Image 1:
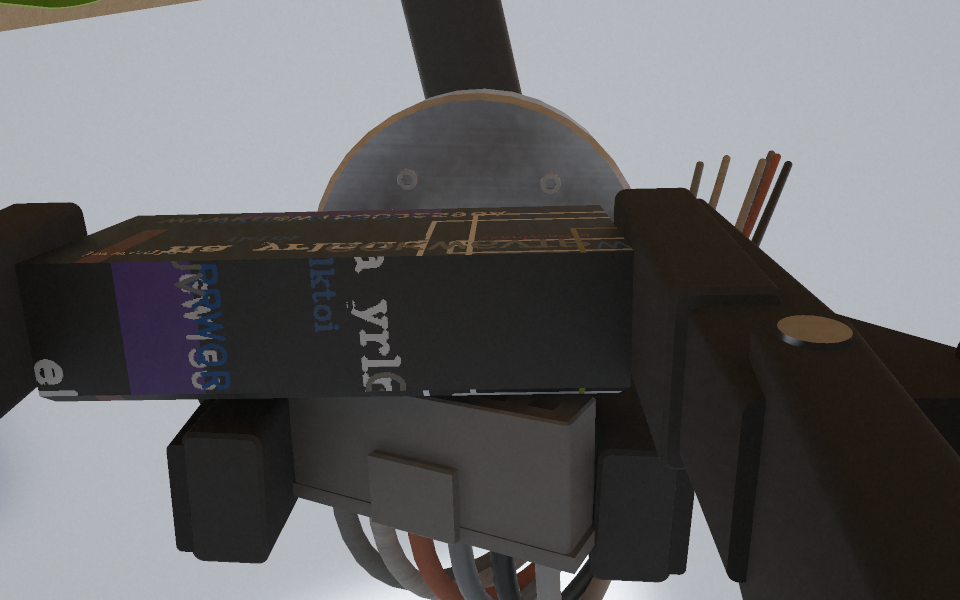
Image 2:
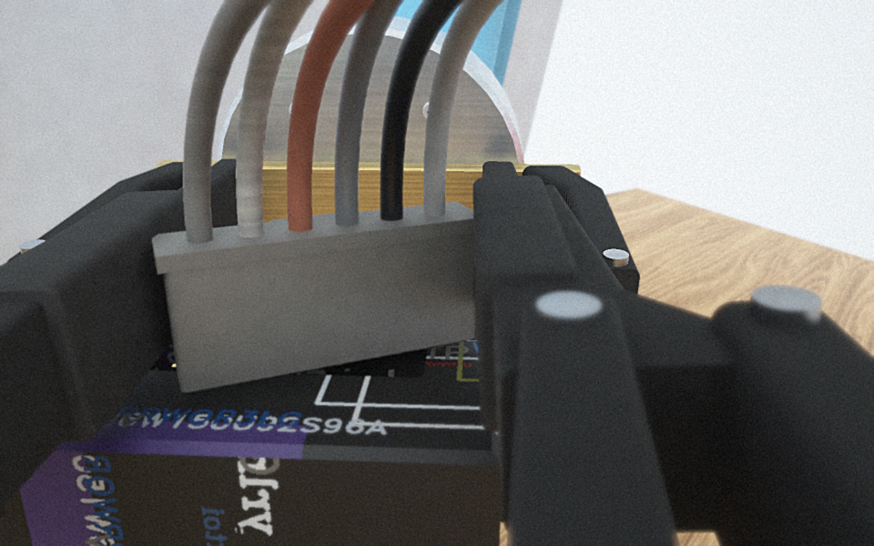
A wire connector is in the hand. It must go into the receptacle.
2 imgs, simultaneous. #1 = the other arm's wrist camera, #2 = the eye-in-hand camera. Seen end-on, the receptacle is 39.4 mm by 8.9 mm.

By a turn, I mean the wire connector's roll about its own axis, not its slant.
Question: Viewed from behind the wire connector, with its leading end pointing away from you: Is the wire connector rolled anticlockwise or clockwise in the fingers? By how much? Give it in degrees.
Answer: Anticlockwise, 25°

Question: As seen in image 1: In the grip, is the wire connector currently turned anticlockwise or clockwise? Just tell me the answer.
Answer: Clockwise

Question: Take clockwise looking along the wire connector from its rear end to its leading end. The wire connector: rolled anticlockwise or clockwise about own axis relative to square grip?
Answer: Anticlockwise

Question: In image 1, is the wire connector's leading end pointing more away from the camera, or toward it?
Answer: Toward
